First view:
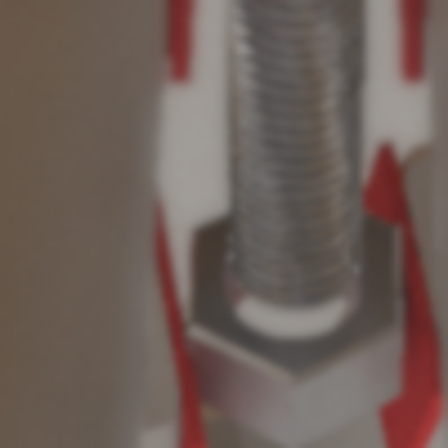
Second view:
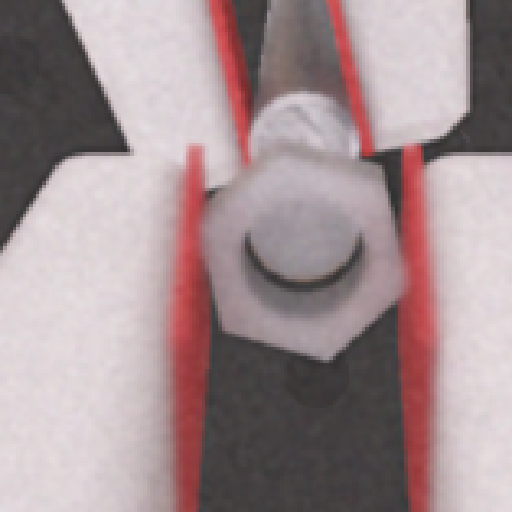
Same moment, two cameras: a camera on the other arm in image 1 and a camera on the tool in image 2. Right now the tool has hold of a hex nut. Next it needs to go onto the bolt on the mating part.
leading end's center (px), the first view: (294, 274)
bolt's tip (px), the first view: (295, 261)
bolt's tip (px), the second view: (303, 228)
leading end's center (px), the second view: (303, 234)
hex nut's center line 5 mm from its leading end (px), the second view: (303, 257)
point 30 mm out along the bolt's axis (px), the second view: (303, 404)
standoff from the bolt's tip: 1 mm
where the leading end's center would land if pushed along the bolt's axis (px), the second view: (303, 230)
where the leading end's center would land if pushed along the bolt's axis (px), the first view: (294, 260)

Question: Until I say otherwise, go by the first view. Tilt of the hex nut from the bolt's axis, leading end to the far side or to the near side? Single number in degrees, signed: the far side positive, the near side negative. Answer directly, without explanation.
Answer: 0
